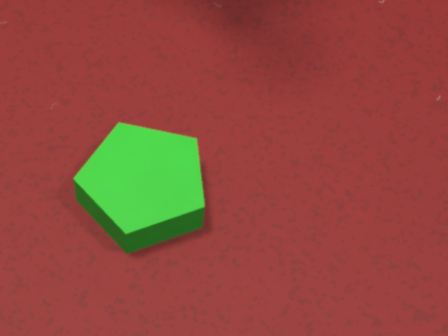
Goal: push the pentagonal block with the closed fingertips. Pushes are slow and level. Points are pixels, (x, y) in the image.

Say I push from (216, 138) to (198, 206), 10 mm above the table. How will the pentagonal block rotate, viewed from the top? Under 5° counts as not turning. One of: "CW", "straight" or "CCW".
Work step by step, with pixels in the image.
In the image, it goes mostly down.
The center of mass is at (143, 185).
The push's line passes right of the center of mass.
Pushing down, right of the center of mass, turns it clockwise.
Answer: CW
